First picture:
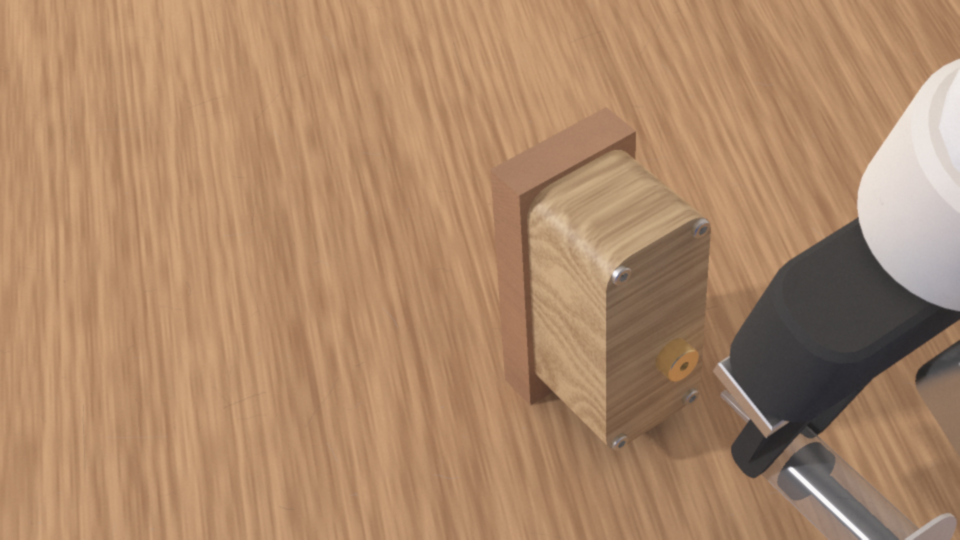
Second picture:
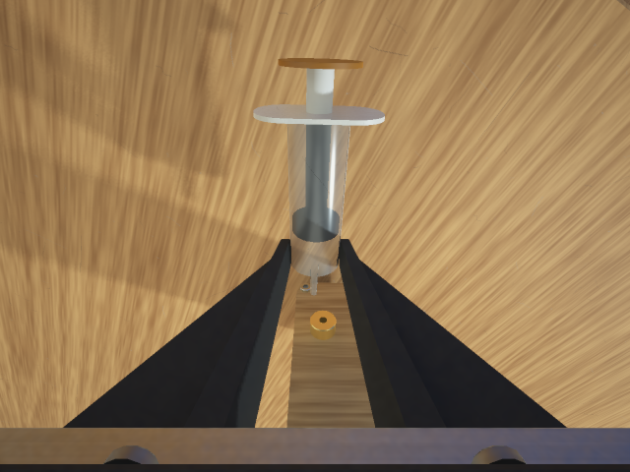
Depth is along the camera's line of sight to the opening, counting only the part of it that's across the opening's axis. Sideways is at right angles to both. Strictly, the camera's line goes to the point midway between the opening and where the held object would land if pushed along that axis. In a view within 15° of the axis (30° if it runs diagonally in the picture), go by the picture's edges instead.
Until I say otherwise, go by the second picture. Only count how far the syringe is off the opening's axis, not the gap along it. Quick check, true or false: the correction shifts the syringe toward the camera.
True
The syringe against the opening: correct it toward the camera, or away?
toward the camera
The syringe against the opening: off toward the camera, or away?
away
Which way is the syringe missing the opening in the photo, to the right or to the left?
It's missing it to the left.
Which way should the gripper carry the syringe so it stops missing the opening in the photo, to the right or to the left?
It should carry it to the right.
